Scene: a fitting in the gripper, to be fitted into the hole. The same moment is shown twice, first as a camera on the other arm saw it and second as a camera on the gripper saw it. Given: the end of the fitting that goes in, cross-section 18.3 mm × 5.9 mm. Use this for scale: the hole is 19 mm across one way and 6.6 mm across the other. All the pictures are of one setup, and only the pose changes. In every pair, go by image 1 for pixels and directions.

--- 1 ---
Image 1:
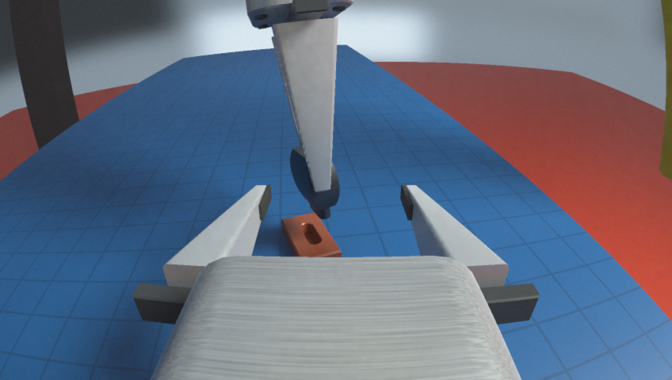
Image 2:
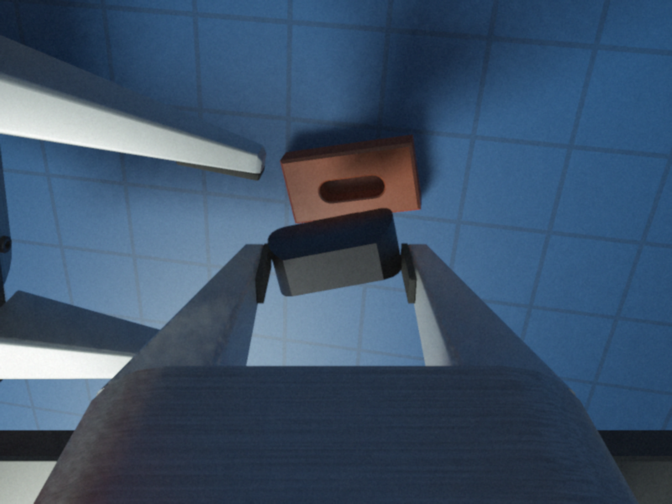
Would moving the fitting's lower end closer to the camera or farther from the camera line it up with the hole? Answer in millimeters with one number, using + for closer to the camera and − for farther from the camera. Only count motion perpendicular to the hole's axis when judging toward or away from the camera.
-1.4

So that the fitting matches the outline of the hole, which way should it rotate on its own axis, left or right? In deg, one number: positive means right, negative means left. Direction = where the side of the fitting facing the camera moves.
-2
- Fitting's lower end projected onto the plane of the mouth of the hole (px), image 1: (321, 233)
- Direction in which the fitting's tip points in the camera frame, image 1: [0.16, 0.90, 0.39]
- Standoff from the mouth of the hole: 13.2 mm

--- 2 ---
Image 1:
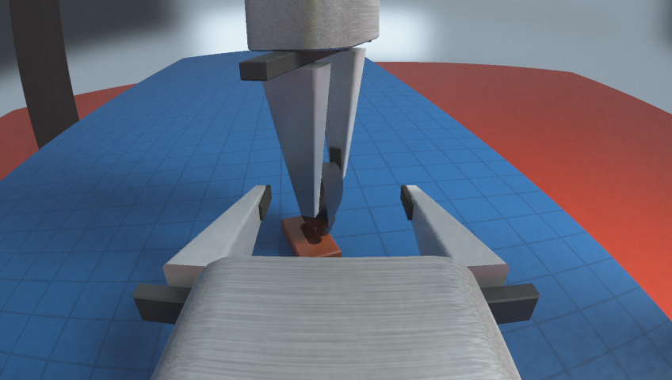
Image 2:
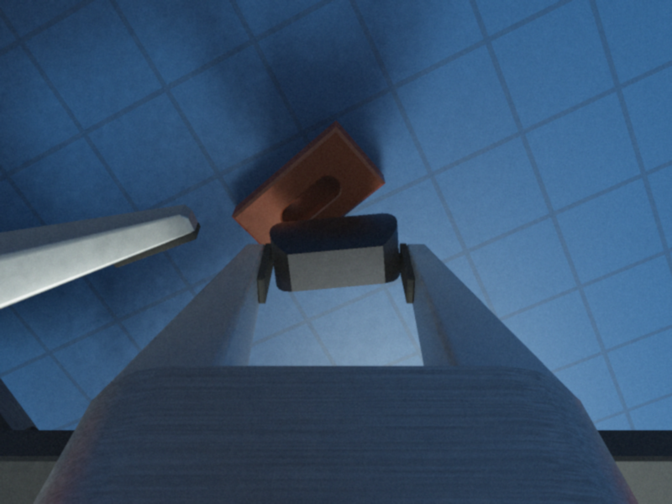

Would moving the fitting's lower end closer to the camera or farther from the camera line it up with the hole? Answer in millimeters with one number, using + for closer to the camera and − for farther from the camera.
+3.1

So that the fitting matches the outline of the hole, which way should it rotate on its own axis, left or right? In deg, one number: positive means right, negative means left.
+36
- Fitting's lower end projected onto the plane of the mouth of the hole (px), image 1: (326, 228)
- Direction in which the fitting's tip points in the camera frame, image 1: [0.09, 0.90, 0.43]
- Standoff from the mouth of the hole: 1.2 mm

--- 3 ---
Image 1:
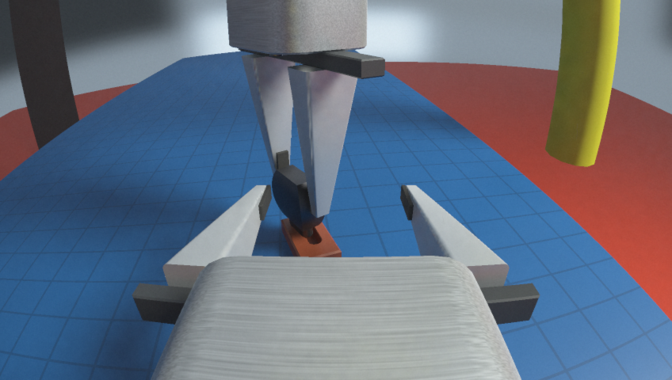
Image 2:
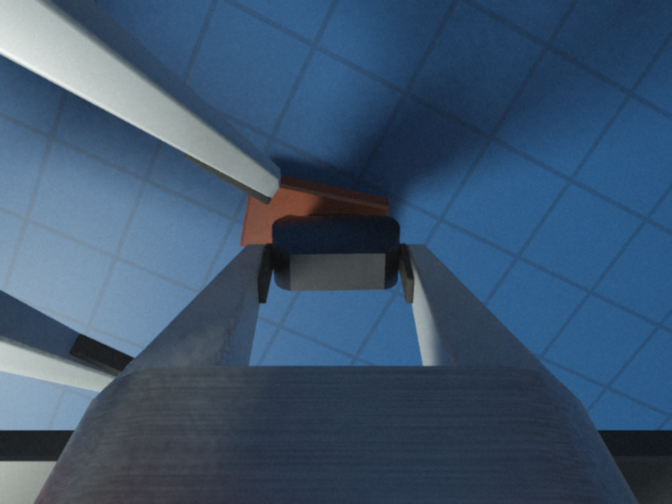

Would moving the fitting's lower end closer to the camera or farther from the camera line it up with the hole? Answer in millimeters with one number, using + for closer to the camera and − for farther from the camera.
+3.8

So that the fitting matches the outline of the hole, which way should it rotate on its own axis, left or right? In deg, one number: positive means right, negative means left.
-13
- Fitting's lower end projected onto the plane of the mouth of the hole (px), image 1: (301, 229)
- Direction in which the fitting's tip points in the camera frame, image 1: [0.05, 0.88, 0.48]
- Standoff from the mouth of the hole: 0.4 mm
